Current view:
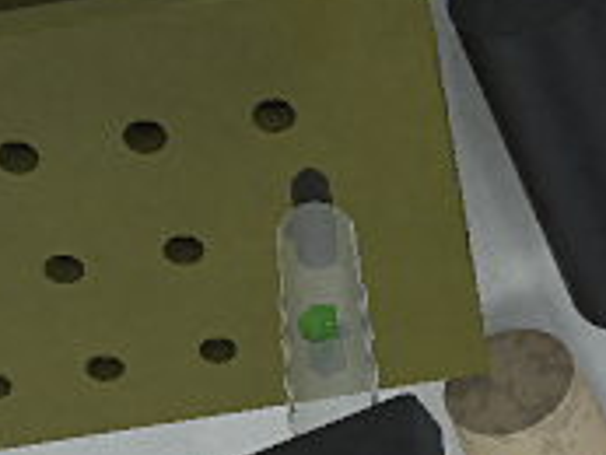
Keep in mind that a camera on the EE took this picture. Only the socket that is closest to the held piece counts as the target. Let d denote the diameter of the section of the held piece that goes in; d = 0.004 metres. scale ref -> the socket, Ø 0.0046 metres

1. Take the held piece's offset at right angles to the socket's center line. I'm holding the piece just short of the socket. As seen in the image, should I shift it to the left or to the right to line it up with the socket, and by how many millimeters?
To the left, 3.3 mm
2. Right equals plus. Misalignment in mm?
3.3 mm
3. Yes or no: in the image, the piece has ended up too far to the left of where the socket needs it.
No
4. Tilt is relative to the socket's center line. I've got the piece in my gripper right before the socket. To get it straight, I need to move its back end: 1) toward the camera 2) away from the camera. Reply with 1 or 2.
2
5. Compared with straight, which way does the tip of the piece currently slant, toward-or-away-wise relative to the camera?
Away from the camera
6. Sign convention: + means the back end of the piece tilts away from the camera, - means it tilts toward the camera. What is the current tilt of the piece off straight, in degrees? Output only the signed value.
-8
